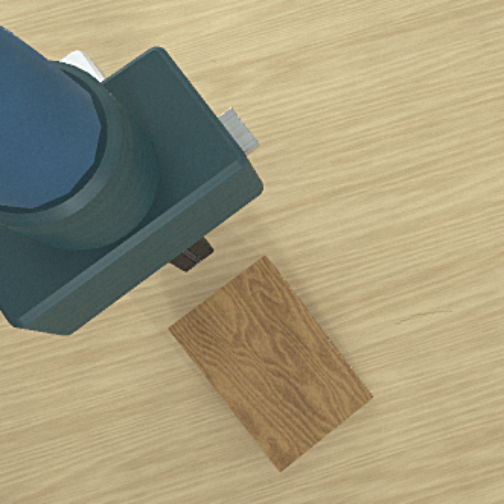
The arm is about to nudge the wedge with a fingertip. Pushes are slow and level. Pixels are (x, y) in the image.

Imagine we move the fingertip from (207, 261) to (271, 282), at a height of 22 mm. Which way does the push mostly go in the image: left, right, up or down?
right

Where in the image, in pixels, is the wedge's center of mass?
(260, 345)

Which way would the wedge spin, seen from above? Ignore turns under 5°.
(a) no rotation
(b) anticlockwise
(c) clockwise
c
